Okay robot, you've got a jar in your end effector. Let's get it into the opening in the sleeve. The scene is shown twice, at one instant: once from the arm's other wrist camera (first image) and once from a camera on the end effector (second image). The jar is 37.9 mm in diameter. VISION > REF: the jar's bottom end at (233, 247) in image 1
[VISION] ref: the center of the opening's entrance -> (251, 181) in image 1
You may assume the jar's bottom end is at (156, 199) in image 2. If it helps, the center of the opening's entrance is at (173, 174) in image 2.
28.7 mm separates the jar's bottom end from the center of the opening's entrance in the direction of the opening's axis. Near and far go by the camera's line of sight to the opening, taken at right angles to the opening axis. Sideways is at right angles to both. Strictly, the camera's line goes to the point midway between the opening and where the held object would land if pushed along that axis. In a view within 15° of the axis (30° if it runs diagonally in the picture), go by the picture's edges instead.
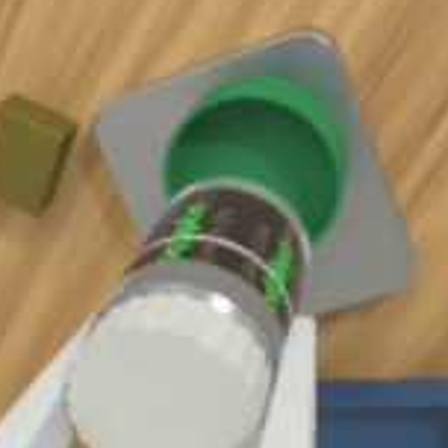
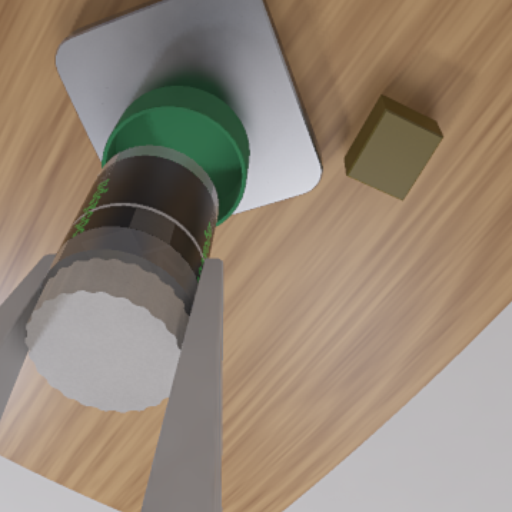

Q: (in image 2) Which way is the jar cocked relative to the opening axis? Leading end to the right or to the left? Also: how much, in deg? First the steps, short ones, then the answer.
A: Leading end at (156, 199)
50 mm back along its center line: (121, 301)
If it were straight, that would be at (121, 301)
The difference has a component of 0.0 px to the right
At about 4.15 px/mm, that's 0.0 / 4.15 = 0.0 mm
Its tail end leans asin(0.0 / 50) = 0° that way
=> 0 deg

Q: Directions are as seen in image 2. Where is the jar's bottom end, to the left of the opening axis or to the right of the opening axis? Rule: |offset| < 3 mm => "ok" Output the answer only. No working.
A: ok

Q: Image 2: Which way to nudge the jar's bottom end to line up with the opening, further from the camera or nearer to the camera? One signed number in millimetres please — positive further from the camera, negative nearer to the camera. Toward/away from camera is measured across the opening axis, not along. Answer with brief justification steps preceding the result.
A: Image 2: leading end at (156, 199), opening at (173, 174)
Image 1: leading end at (233, 247), opening at (251, 181)
Let g be the gap along the axis, d the offset away from image 2's camera, and s the offset to the right in image 2
s ≈ -2.2 mm
In image 2 it looks 8.8 mm out along the axis: 0.49 g + 0.87 d + 0.01 s = 8.8
In image 1 it looks 16.4 mm out along the axis: 0.39 g - 0.92 d + 0.09 s = 16.4
Solving: g = 28.5 mm, d = -5.9 mm
=> 5.9

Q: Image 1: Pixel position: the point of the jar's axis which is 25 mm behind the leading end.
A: (212, 295)

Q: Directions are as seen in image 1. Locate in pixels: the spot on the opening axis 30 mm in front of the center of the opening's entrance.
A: (230, 225)

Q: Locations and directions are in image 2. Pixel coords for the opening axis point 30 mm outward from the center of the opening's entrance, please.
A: (157, 219)

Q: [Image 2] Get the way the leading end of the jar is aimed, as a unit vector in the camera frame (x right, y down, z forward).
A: [0.00, -0.42, 0.91]

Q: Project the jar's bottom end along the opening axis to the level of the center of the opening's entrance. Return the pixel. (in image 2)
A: (171, 157)

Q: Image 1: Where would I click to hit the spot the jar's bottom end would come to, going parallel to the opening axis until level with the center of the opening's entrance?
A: (252, 203)

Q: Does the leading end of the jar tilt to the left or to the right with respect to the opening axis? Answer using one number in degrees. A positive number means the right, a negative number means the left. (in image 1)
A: 0

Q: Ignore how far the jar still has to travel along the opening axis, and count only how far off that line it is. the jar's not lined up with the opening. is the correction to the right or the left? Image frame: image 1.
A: to the left
